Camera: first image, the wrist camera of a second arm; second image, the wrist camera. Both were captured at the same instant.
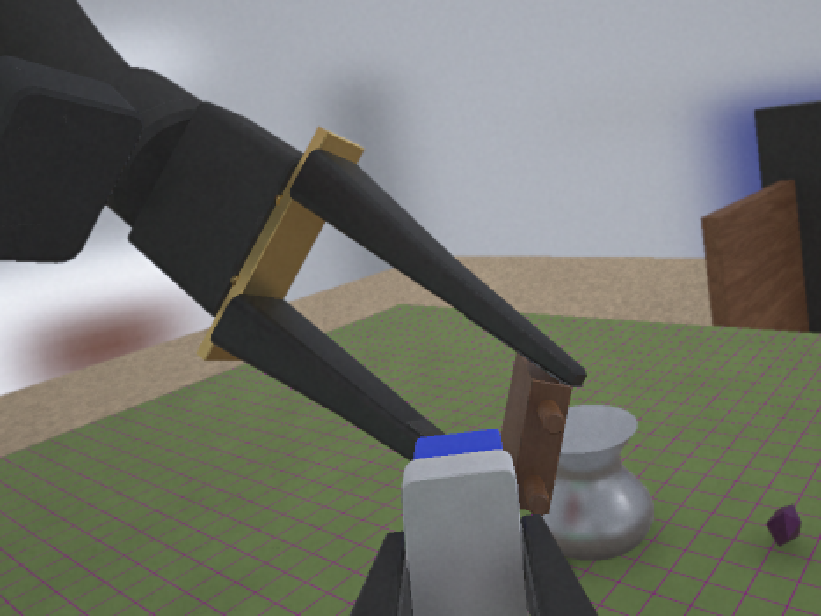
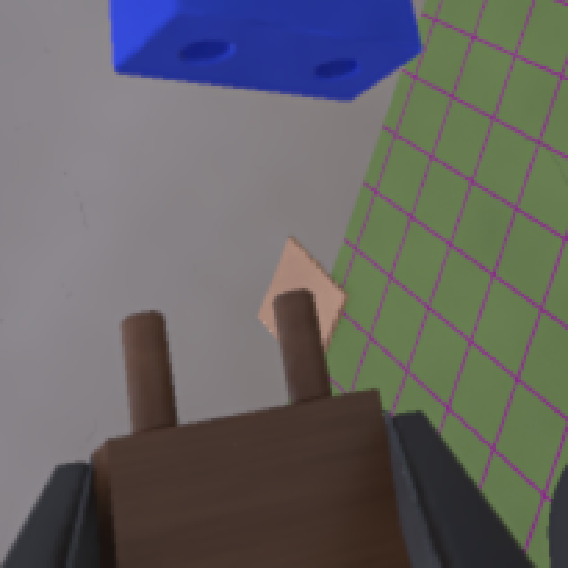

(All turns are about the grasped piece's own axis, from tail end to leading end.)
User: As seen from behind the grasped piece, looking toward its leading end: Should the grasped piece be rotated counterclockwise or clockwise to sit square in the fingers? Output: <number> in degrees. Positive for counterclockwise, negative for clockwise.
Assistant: +17
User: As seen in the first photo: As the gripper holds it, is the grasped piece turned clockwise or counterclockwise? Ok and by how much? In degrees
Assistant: Counterclockwise, 17°
